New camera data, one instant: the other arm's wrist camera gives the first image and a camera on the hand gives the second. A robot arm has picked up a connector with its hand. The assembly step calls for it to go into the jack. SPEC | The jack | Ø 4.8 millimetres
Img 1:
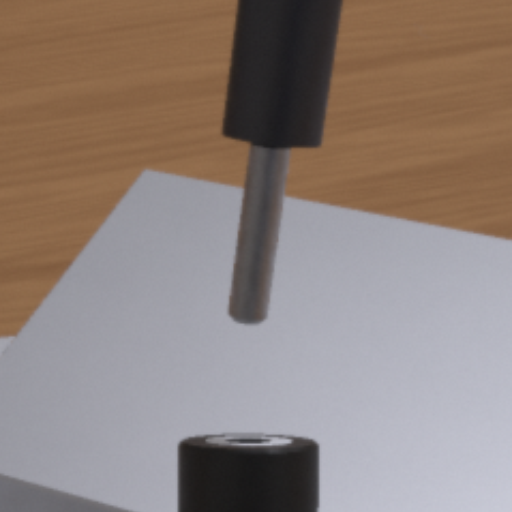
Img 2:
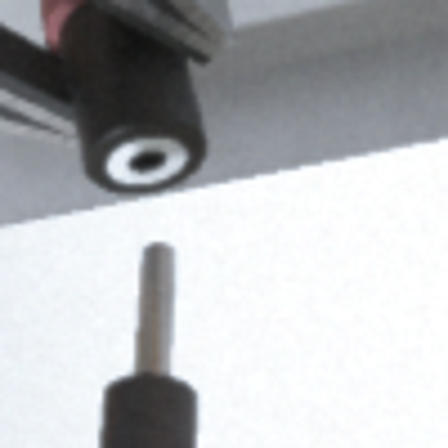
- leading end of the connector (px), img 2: [159, 248]
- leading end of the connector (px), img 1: [246, 320]
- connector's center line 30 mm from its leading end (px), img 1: [289, 8]
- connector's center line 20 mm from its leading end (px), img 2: [150, 414]
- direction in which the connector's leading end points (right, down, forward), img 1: [-0.10, 0.93, 0.35]
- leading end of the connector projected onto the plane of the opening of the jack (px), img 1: [245, 443]
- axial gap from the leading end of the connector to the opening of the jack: 12.3 mm
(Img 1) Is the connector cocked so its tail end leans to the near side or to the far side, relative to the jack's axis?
near side
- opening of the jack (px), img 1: [248, 441]
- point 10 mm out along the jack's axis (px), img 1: [249, 343]
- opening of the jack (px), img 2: [147, 161]
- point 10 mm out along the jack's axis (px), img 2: [163, 236]
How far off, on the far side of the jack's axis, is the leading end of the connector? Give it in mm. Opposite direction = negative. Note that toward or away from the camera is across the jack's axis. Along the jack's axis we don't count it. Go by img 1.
-1.8
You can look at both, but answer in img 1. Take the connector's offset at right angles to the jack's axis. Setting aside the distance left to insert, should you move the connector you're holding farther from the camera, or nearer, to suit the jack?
Farther
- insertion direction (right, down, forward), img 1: [0.00, 0.99, 0.13]
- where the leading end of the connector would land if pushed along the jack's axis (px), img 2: [139, 154]
